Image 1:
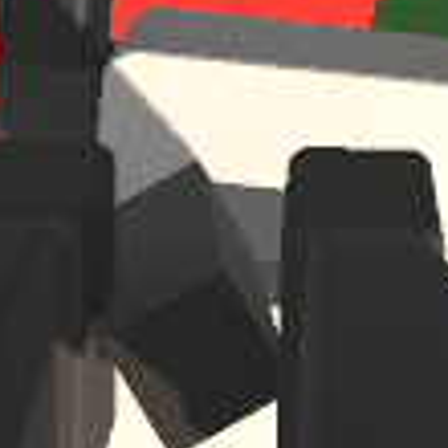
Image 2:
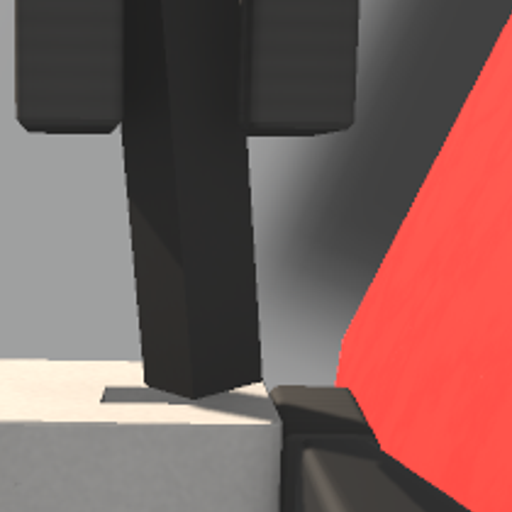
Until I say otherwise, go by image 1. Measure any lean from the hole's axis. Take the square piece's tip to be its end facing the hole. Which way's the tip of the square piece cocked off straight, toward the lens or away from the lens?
Away
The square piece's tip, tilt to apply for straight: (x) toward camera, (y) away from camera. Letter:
x
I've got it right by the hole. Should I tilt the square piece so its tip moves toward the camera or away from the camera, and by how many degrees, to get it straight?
Tip toward the camera, 6°
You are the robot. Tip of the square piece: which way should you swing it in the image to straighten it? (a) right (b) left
a
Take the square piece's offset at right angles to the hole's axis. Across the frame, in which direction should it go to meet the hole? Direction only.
right
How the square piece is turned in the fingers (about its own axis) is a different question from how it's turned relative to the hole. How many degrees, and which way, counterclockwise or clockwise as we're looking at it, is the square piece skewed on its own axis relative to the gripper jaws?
30 degrees counterclockwise
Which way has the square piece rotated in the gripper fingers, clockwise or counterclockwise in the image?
Counterclockwise
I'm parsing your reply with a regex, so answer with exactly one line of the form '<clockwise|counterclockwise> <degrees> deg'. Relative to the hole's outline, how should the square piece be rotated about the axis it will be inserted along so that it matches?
clockwise 35 deg
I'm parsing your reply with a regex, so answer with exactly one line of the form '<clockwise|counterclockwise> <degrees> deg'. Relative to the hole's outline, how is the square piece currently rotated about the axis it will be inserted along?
counterclockwise 35 deg
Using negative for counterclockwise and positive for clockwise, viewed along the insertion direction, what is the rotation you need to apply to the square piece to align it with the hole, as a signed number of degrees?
+35°
